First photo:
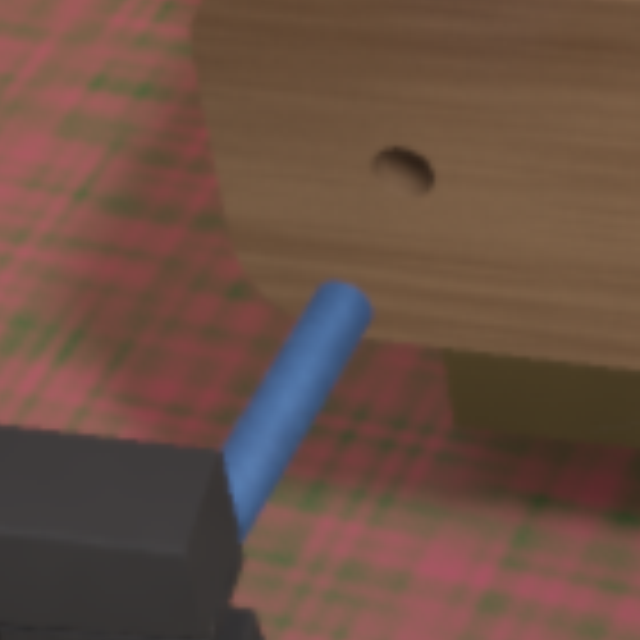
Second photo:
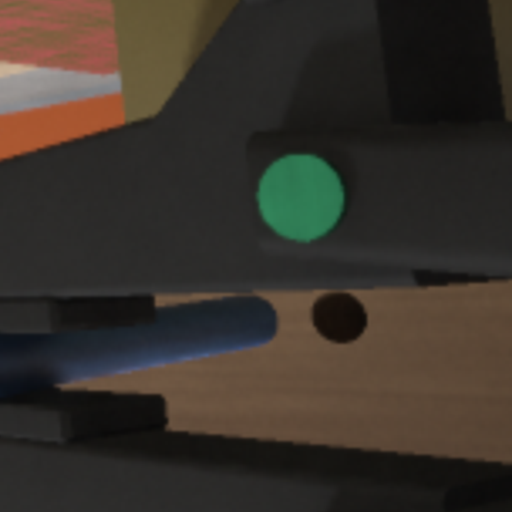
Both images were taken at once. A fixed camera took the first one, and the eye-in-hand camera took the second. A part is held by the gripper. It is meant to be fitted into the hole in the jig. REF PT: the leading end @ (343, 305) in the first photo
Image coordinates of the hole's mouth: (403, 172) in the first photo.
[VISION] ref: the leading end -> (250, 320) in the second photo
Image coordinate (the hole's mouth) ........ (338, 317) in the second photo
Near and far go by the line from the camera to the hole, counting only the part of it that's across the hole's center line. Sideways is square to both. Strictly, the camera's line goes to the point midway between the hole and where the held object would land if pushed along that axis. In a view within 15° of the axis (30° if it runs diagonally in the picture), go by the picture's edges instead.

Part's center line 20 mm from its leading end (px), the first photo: (245, 472)
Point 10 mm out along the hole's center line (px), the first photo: (368, 250)
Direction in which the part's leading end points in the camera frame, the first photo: [0.30, -0.65, 0.70]
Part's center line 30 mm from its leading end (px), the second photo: (67, 351)
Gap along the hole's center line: 1.61 cm
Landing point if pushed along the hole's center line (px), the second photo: (340, 310)
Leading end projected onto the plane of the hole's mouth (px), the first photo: (401, 178)

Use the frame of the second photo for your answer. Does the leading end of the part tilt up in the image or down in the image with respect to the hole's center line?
Up

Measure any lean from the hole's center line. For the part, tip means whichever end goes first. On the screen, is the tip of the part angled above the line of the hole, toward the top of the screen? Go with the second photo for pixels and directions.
Yes
